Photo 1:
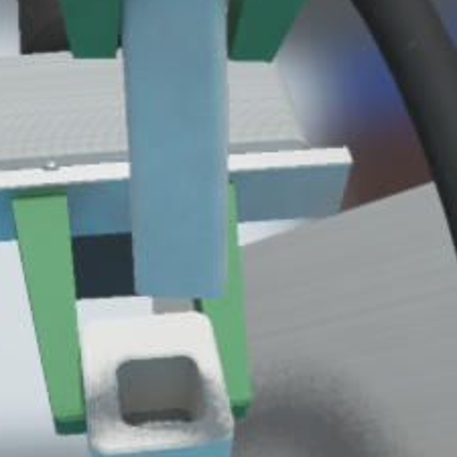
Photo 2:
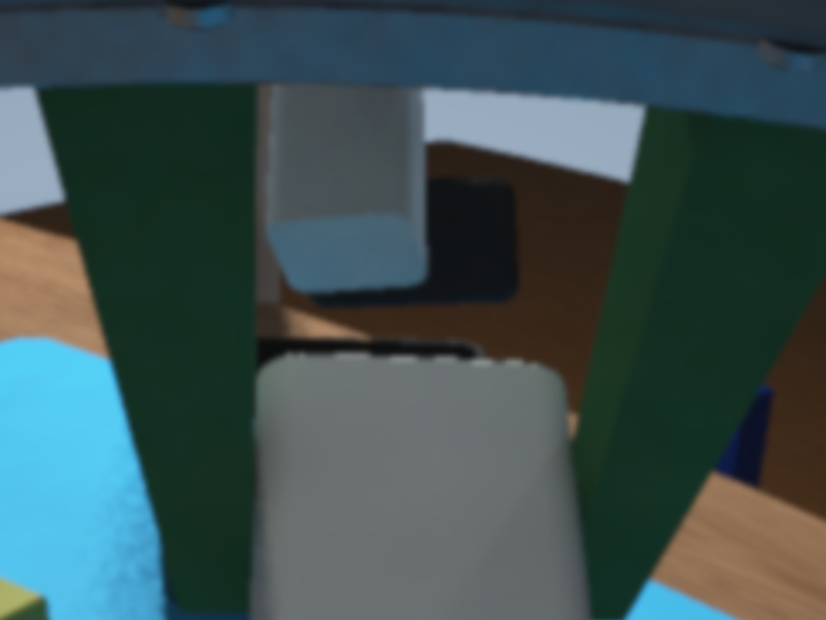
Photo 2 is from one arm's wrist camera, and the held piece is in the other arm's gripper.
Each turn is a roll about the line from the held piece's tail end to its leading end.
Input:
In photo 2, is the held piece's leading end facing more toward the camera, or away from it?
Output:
toward
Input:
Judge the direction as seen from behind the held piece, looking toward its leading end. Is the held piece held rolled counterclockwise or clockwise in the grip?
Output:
clockwise
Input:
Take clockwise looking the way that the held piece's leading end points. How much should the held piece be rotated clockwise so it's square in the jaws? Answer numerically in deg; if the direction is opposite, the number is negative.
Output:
-10
